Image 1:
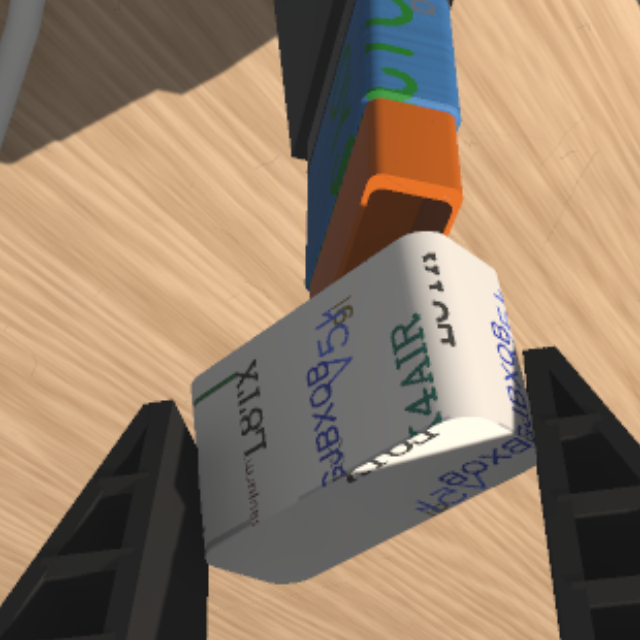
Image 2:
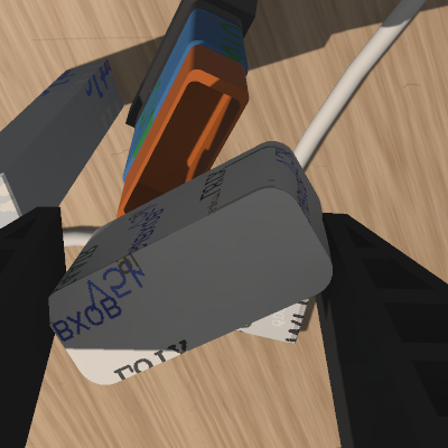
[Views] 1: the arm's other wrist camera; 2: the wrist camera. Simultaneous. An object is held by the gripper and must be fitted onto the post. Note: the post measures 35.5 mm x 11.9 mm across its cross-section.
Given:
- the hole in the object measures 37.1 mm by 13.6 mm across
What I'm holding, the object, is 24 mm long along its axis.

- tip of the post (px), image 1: (379, 287)
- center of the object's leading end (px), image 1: (337, 334)
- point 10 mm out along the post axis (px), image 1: (381, 342)
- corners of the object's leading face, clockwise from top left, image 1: (177, 387), (423, 218), (510, 278), (270, 426)
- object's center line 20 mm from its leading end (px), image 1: (361, 480)
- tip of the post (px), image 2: (179, 160)
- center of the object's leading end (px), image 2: (201, 225)
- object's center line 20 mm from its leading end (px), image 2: (185, 280)
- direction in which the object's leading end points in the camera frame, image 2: [0.15, -0.25, 0.96]
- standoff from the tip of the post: 13 mm
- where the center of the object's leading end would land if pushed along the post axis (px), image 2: (202, 187)
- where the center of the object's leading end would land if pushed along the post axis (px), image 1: (338, 259)
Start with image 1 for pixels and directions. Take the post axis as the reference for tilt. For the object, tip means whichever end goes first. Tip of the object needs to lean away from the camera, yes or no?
Yes
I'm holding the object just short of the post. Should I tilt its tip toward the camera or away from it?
Away from the camera.
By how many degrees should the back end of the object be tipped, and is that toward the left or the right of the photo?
8°, toward the left.
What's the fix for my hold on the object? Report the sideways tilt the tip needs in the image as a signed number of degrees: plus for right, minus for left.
8°
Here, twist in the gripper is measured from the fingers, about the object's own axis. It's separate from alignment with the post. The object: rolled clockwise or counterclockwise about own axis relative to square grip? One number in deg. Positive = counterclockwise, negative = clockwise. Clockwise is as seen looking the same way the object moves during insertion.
+31
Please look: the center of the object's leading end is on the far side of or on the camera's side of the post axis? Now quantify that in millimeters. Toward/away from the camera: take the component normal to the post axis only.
camera's side, 5 mm
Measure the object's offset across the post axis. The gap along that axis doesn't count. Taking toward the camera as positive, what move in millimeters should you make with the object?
-5 mm
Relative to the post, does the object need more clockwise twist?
No.
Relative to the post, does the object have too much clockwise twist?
Yes.
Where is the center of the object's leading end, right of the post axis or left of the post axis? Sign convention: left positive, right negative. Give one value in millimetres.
+5
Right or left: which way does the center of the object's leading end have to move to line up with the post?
right
